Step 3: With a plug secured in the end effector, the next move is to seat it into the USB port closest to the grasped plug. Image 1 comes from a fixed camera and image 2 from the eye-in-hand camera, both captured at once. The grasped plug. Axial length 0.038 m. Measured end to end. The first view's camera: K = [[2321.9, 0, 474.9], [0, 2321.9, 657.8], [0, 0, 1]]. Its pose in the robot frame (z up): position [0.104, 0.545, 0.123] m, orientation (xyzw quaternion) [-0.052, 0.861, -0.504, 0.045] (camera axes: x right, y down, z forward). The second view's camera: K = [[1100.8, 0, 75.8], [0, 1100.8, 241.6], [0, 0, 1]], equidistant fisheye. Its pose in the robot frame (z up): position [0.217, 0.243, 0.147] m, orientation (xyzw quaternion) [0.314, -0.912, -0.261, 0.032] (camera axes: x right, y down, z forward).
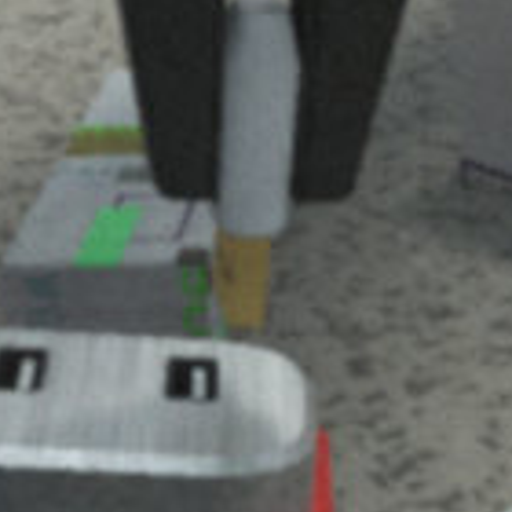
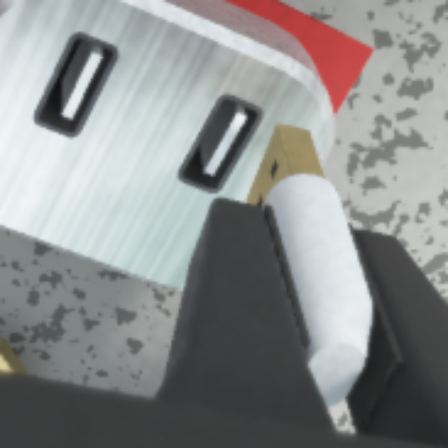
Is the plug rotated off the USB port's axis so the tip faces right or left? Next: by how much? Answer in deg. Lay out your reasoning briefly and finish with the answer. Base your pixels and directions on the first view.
Tip at (237,306)
30 mm back along its center line: (255,68)
If it were straight, that would be at (248,61)
The difference has a component of 7.4 px right
At about 8.72 px/mm, that's 7.4 / 8.72 = 0.8 mm
Its tail end leans asin(0.8 / 30) = 2° that way, so its tip points left
Answer: left, 2°
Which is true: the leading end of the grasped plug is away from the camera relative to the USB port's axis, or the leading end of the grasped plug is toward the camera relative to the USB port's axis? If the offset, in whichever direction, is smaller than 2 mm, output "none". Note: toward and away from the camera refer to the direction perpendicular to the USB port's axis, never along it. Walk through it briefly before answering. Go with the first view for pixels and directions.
The first view: tip at (237,306), USB port at (191,378)
The second view: tip at (277,165), USB port at (219,144)
Let g be the gap along the axis, d the offset away from the first view's camera, and s the offset to the right in the first view
s ≈ 5.2 mm
In the first view it looks 9.0 mm out along the axis: 0.93 g + 0.38 d = 9.0
In the second view it looks 4.1 mm out along the axis: 0.48 g - 0.68 d + 0.56 s = 4.1
Solving: g = 8.1 mm, d = 3.9 mm
Answer: away
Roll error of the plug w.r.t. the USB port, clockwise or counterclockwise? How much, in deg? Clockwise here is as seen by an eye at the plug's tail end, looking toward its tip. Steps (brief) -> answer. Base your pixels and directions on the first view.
Across its tip, its midline runs from (219,306) to (255,306)
Matched to the USB port, that would run from (218,305) to (255,308)
So it's rolled about 10° counterclockwise
Answer: counterclockwise, 10°
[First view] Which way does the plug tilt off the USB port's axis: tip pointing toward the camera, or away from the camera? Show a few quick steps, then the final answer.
Tip at (237,306)
30 mm back along its center line: (255,68)
If it were straight, that would be at (248,61)
The difference has a component of 5.2 px toward the camera
At about 2.27 px/mm, that's 5.2 / 2.27 = 2.3 mm
Its tail end leans asin(2.3 / 30) = 4° that way, so its tip points away from the camera
Answer: away
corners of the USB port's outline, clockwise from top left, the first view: (172,357), (214,360), (212,399), (168,397)
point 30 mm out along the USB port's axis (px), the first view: (200,137)
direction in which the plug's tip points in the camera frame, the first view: [-0.13, 0.83, 0.54]
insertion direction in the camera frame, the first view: [-0.09, 0.87, 0.48]
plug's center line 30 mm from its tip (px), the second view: (317,324)
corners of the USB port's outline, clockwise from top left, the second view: (224,97), (259,112), (215,190), (180,176)
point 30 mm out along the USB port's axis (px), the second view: (250,273)
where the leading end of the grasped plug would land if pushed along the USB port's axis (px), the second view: (267,135)
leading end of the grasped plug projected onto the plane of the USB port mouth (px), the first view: (234,368)
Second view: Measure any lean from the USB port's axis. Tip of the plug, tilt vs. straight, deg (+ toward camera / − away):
4°
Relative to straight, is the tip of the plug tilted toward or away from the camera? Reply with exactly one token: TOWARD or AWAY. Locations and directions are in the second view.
TOWARD
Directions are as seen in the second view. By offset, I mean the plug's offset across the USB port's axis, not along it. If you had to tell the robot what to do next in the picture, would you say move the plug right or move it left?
I'd say move it left.
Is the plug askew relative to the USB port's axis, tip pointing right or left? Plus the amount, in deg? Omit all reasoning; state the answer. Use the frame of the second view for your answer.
right, 2°
